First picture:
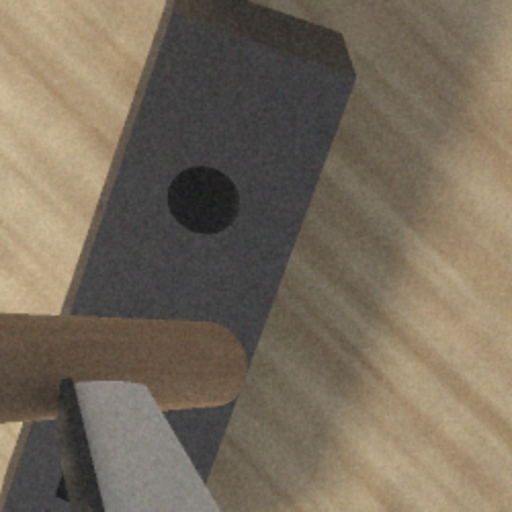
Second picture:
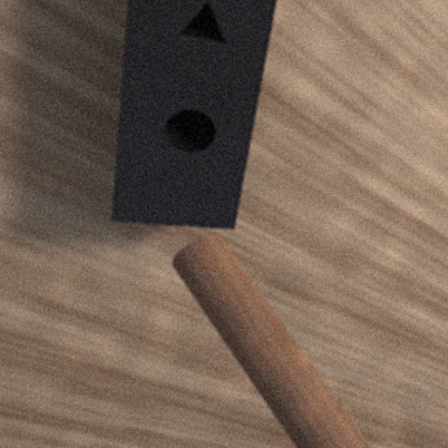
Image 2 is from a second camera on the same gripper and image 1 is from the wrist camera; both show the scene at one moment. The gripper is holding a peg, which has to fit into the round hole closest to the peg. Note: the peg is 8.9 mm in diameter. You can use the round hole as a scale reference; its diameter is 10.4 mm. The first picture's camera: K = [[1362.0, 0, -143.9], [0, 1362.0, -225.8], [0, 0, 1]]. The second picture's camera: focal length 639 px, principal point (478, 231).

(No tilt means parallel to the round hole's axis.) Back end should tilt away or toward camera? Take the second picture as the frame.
toward
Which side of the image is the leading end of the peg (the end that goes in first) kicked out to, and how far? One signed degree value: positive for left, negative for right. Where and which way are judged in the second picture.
25°
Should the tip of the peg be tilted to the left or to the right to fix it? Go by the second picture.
The tip should be tilted to the right.
